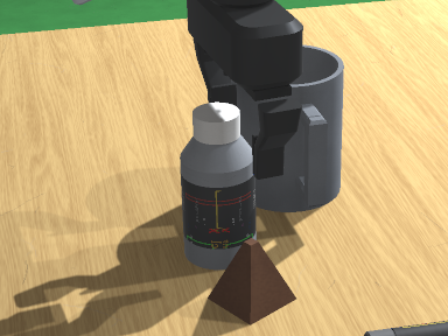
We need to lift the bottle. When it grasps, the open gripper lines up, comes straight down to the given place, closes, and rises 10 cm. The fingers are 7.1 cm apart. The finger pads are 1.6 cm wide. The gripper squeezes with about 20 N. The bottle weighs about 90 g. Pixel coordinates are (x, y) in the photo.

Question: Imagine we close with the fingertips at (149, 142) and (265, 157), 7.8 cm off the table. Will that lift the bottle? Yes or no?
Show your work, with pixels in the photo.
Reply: Way in: clear.
The fingers overlap it by 1.7 cm from their tips.
They meet a corner or a slope.
That's too steep for friction to hold.
Answer: No
